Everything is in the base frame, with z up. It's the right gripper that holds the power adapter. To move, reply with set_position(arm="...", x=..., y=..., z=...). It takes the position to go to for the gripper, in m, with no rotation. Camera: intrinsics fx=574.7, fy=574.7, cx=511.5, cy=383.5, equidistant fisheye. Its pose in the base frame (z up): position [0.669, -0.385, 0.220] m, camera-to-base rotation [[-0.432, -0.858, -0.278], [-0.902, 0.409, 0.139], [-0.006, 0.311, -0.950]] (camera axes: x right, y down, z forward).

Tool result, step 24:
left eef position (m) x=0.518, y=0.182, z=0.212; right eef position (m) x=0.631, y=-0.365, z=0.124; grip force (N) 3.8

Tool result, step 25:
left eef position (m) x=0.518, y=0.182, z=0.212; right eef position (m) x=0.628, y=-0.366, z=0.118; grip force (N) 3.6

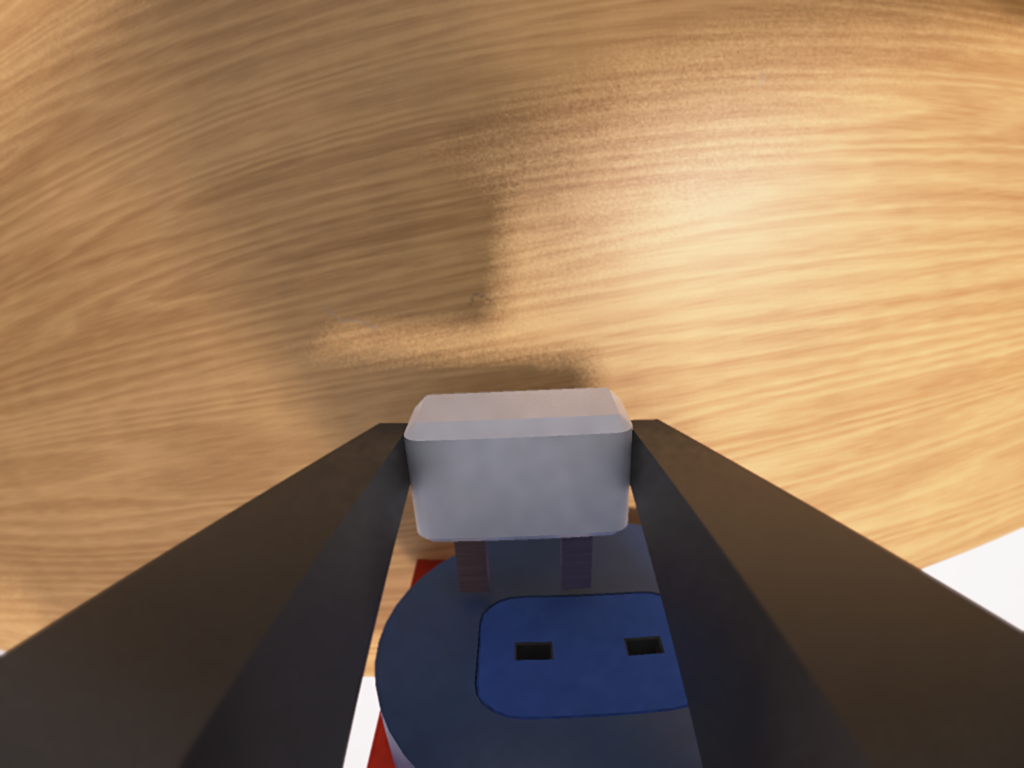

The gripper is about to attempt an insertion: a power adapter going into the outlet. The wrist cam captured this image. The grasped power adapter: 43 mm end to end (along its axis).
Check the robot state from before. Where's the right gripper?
x=0.628, y=-0.366, z=0.118
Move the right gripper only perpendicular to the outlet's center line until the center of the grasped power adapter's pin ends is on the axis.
set_position(arm="right", x=0.623, y=-0.377, z=0.136)
